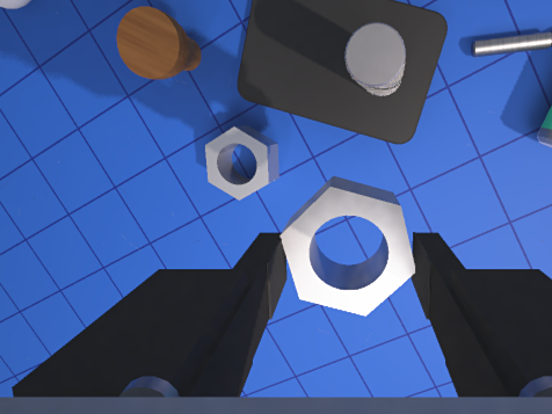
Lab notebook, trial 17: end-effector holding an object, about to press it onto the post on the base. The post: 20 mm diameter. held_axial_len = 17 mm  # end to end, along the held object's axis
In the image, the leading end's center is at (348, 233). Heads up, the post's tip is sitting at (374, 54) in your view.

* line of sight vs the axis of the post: 9 degrees
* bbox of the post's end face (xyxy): [346, 24, 403, 84]

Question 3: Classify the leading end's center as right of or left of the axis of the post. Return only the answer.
left

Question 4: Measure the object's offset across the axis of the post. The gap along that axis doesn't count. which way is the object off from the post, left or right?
left

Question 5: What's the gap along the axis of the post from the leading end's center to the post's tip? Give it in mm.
Hard to tell when looking along the axis: about 6 to 19 mm. A look from the side would help.
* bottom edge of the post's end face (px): (374, 84)

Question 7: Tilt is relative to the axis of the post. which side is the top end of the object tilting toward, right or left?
right

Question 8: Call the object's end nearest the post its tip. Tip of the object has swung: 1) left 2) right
1

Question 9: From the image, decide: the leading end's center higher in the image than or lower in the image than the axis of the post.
lower

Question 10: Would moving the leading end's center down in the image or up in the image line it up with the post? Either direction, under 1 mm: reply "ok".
up
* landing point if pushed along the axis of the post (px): (354, 218)
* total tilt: 7 degrees
